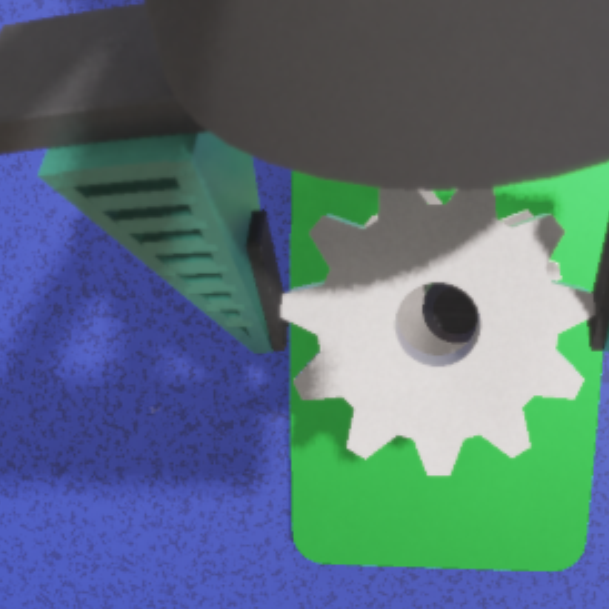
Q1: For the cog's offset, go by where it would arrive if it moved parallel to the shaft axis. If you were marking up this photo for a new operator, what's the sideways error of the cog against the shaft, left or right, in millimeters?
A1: Left, 3.6 mm

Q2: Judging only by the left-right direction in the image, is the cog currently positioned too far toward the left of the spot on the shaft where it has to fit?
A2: Yes
